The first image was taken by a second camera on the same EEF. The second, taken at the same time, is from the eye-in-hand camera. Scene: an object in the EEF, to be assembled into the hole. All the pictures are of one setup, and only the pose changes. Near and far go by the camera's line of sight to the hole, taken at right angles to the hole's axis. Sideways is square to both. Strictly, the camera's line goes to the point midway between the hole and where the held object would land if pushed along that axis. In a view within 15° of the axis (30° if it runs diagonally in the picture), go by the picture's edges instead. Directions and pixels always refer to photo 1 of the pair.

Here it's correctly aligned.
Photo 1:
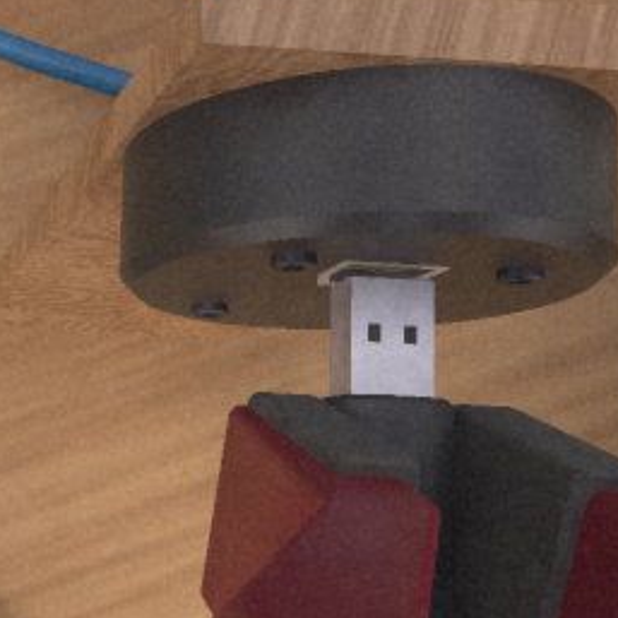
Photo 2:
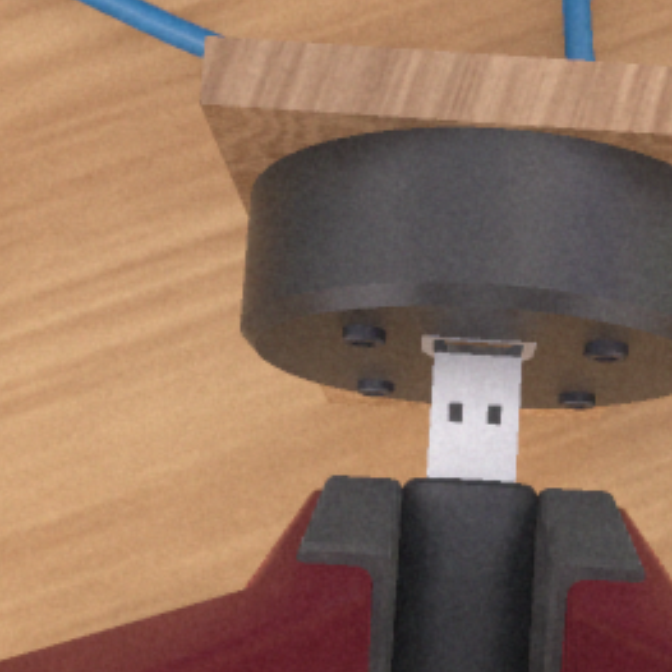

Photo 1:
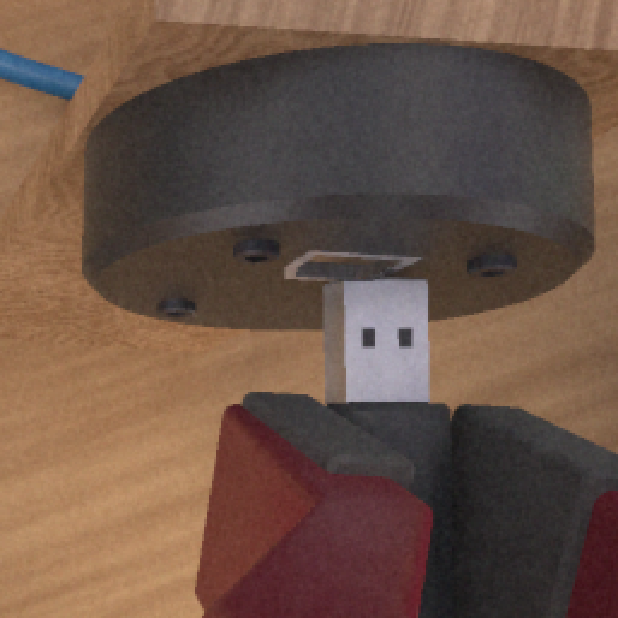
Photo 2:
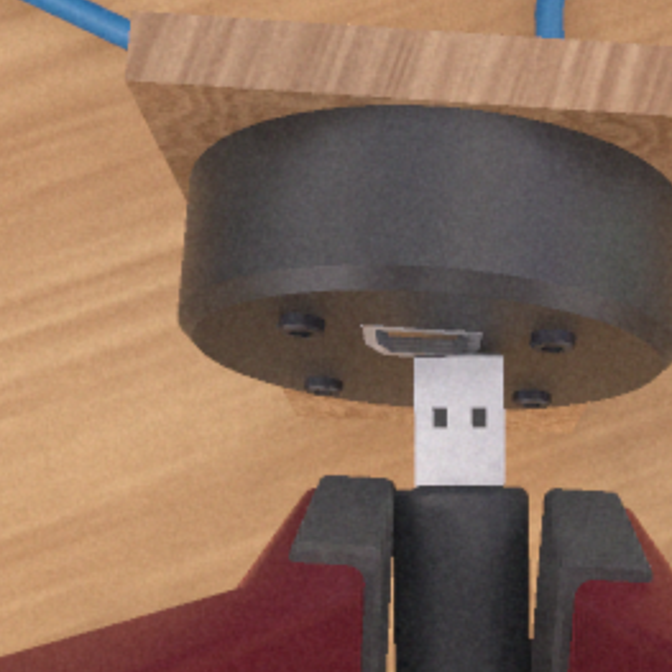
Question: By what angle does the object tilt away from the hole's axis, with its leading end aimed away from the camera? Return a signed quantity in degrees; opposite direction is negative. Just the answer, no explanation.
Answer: -9
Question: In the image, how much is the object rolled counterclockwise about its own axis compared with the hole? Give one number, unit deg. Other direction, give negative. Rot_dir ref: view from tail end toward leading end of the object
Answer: 0
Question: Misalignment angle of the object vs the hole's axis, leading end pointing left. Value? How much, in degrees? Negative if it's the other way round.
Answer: 1
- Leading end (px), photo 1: (367, 282)
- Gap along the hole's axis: 0.8 mm

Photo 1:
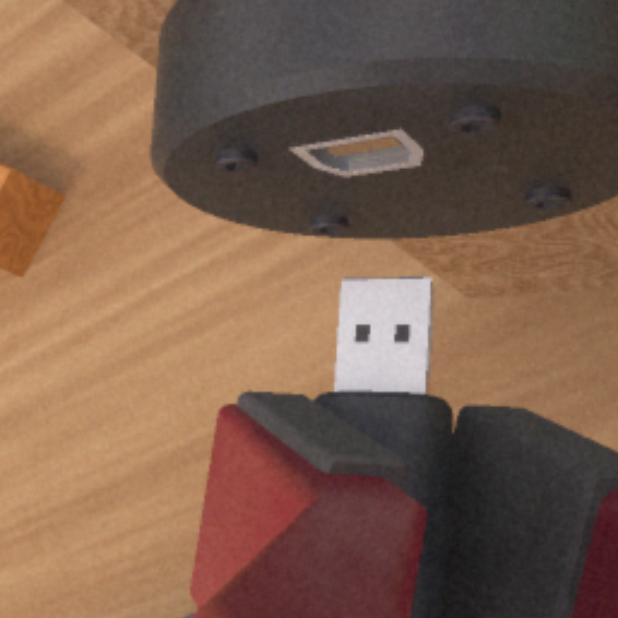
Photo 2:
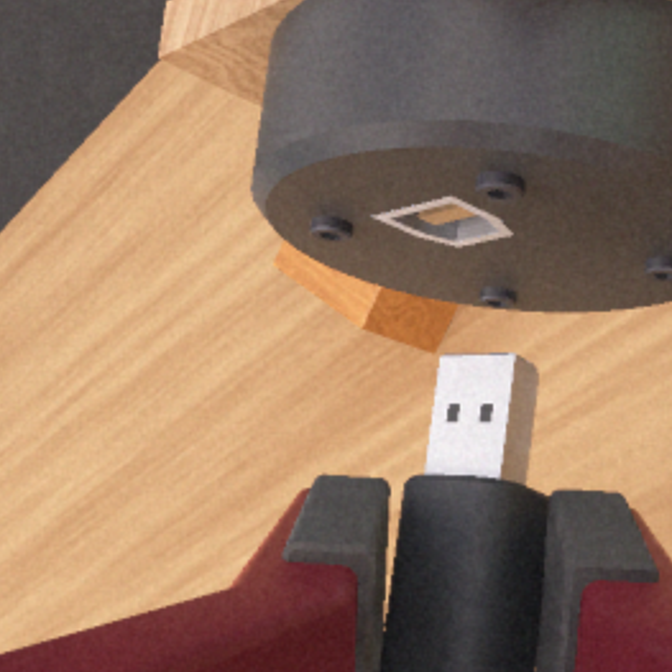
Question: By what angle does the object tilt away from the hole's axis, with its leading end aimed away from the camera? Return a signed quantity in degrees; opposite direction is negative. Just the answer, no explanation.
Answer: 1
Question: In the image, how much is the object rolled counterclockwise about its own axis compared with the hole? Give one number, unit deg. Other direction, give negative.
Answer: -14
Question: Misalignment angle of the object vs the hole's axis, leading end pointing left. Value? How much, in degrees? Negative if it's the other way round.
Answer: 0
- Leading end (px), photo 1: (389, 287)
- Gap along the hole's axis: 11.2 mm

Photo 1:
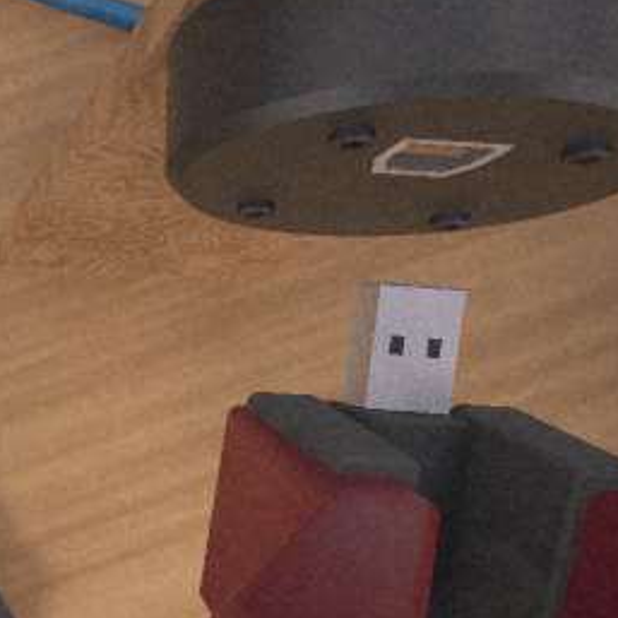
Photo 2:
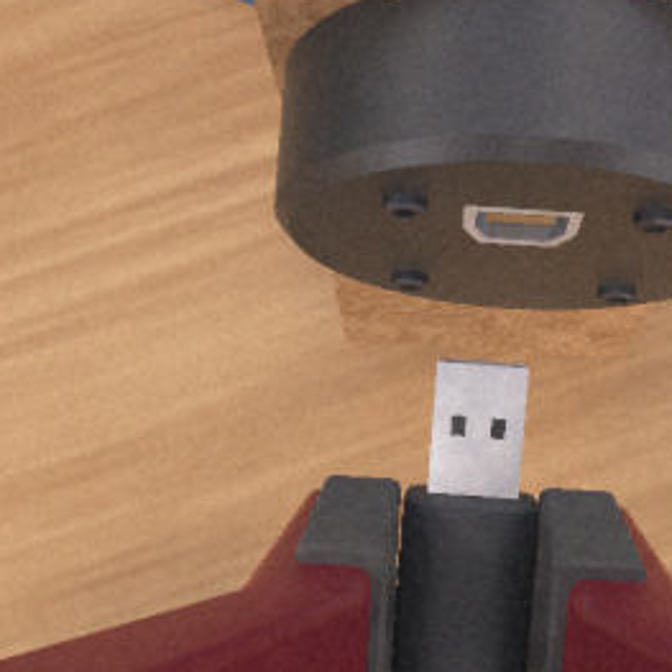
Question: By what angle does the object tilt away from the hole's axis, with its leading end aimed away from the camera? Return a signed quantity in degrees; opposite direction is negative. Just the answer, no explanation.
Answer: -11
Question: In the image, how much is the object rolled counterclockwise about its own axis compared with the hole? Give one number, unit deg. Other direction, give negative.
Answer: 0
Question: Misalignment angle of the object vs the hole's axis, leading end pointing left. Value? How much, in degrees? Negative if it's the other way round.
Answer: -7
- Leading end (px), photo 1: (404, 285)
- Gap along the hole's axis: 12.7 mm

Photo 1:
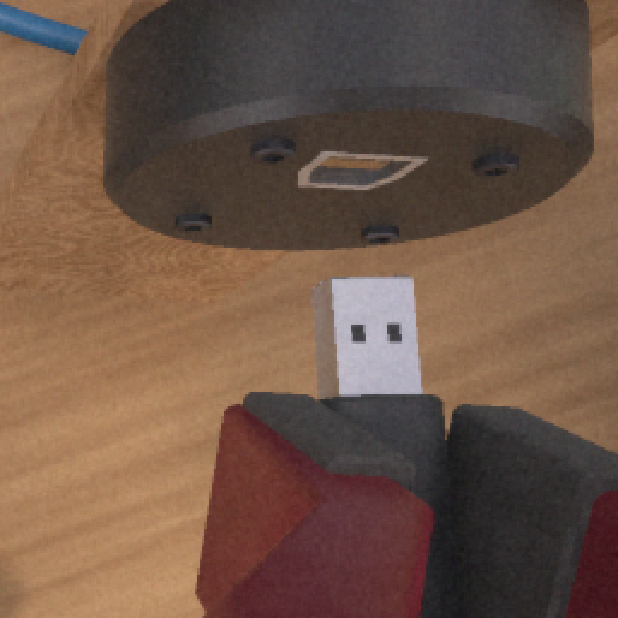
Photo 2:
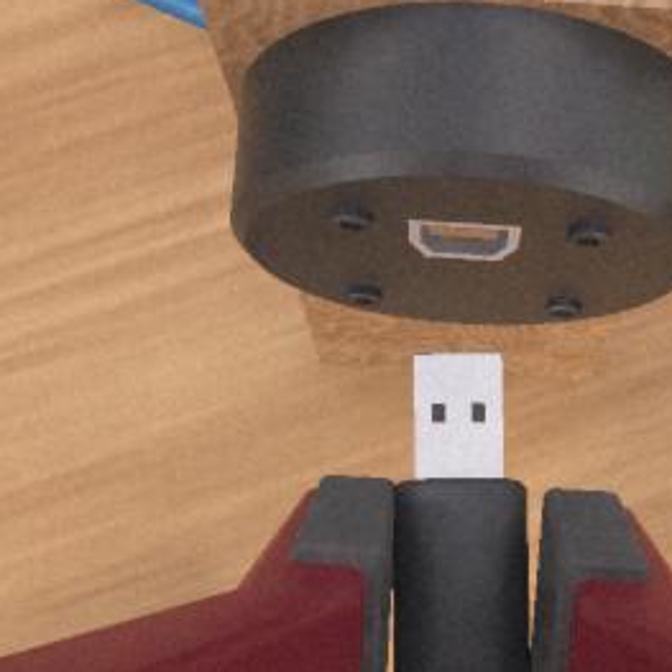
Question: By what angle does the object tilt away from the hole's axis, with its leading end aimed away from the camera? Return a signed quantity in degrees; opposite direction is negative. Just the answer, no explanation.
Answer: -3
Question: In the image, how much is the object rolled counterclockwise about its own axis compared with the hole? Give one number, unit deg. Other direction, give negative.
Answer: 0
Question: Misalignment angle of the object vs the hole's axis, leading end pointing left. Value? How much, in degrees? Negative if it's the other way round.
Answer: 3
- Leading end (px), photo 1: (354, 284)
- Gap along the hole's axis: 11.8 mm

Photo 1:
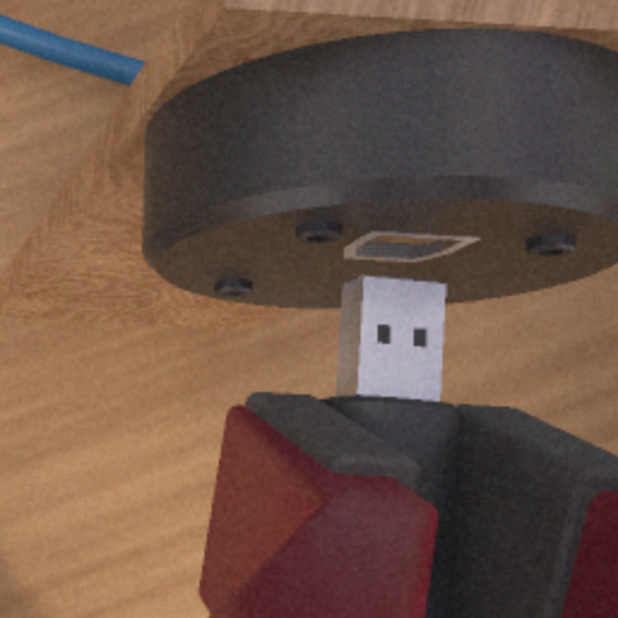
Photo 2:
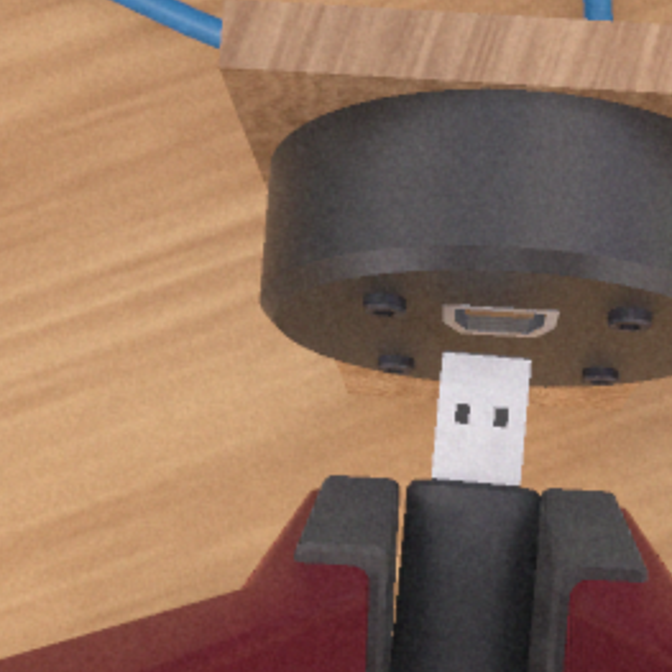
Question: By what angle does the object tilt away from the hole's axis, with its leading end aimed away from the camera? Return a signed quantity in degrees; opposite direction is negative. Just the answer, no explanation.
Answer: -2
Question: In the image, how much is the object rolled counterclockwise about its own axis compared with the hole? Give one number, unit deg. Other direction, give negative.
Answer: -1
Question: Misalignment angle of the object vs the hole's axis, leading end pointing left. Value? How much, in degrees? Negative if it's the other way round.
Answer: -3
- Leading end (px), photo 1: (386, 284)
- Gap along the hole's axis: 3.5 mm
